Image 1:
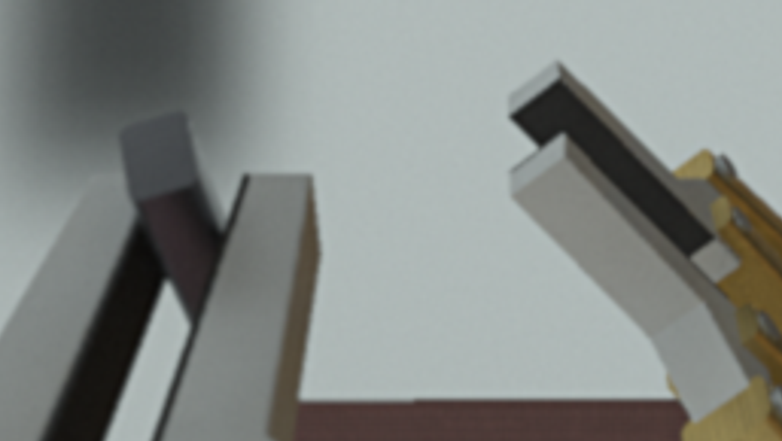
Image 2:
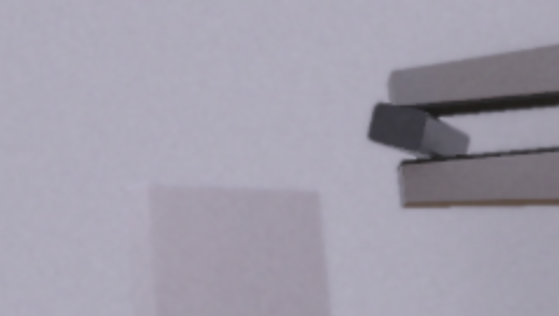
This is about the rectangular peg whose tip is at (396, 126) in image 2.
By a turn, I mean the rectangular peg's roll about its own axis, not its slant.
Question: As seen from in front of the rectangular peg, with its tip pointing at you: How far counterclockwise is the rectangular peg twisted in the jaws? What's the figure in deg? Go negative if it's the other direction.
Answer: -20
